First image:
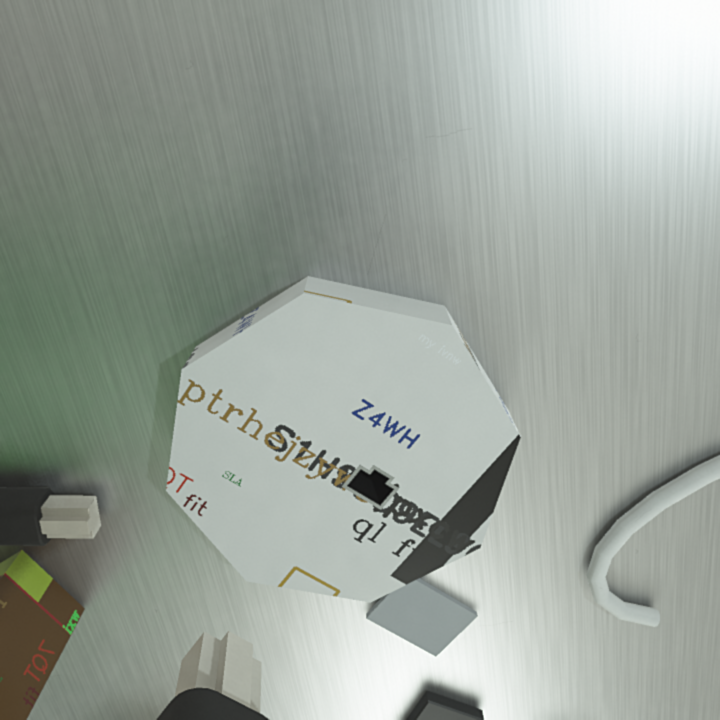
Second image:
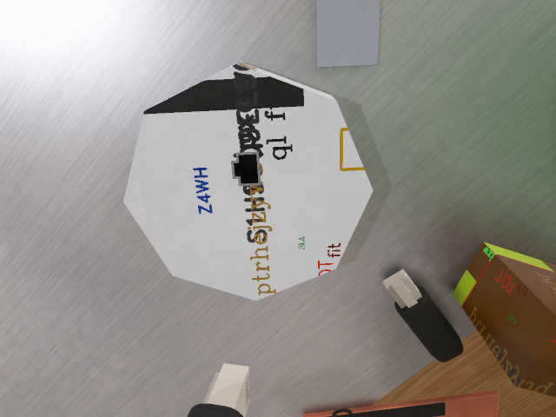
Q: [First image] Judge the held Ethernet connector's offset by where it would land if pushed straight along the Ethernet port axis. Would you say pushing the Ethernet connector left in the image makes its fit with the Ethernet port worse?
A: Yes
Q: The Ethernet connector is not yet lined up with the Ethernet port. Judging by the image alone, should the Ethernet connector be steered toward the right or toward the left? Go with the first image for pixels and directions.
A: Toward the right
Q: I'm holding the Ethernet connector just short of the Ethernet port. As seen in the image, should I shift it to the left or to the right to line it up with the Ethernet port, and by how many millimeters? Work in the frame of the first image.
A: To the right, 28 mm
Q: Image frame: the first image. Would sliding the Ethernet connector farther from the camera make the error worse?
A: No
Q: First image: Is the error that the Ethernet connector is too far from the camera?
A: No
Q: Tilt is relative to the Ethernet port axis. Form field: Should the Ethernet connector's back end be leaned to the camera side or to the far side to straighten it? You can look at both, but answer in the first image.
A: The back end should be leaned 8° to the far side.
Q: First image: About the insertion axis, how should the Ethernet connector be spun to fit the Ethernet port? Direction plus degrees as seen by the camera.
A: CCW 3°
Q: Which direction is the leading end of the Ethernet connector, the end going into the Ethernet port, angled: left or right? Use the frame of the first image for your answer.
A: left
